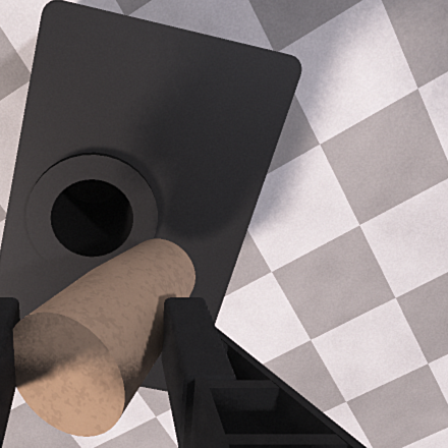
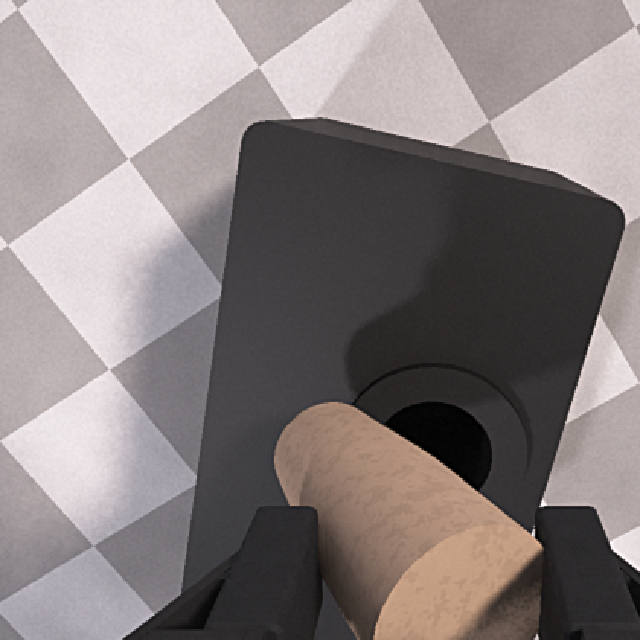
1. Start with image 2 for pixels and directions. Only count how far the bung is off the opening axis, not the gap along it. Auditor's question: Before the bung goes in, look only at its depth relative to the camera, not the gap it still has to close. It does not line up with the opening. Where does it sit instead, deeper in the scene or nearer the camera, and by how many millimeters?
Nearer the camera, 5.3 mm
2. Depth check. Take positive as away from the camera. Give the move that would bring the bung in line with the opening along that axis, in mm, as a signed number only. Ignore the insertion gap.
+5.3
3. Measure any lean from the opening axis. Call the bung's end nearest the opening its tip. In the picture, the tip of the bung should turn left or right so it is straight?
right
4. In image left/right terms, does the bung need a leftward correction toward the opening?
No
